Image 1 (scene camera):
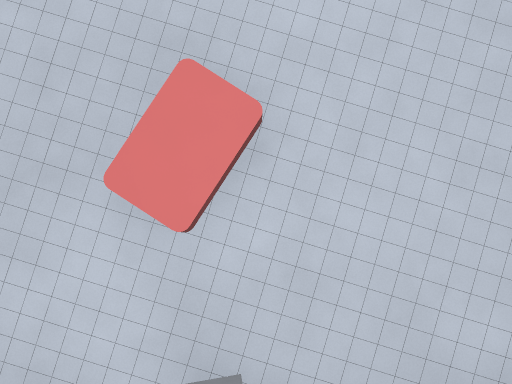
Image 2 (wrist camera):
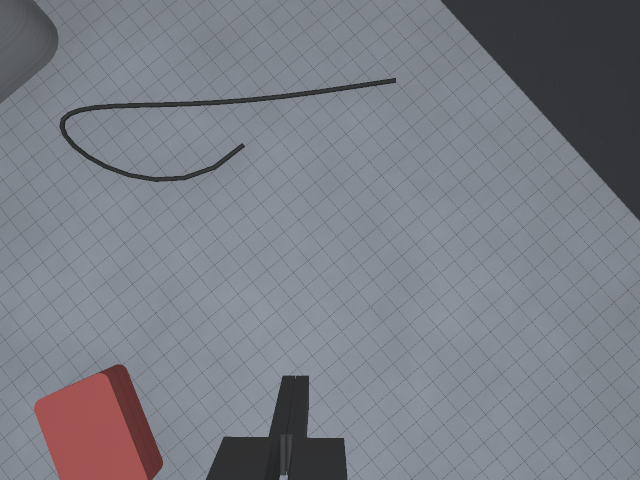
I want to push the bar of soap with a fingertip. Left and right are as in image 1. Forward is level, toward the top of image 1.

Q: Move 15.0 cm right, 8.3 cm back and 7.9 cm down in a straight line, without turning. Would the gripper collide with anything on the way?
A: No
